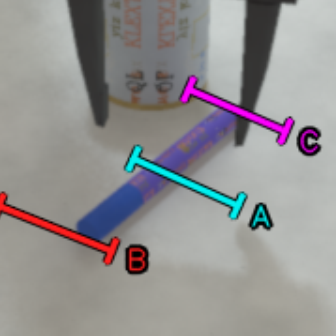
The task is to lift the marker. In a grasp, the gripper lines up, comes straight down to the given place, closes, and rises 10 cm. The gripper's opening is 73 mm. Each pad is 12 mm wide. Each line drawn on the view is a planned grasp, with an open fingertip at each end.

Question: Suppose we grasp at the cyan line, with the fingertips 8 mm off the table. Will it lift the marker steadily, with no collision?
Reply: Yes
